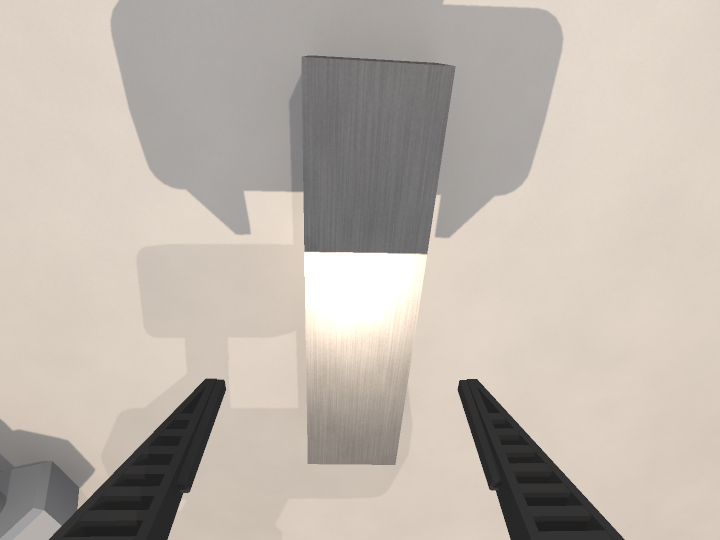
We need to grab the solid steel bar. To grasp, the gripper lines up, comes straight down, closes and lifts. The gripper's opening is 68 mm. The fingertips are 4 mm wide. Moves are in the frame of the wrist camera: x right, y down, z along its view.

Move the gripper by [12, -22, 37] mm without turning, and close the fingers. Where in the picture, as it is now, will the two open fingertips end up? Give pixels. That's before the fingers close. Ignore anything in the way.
[289, 298] and [465, 300]

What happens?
It's held firmly, and lifts cleanly.

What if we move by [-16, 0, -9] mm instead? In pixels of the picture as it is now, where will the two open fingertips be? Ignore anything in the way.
[154, 393] and [408, 393]

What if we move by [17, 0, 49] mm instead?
[307, 349] and [470, 350]

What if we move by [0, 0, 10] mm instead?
[236, 374] and [450, 375]

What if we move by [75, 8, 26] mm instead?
[461, 385] and [646, 385]
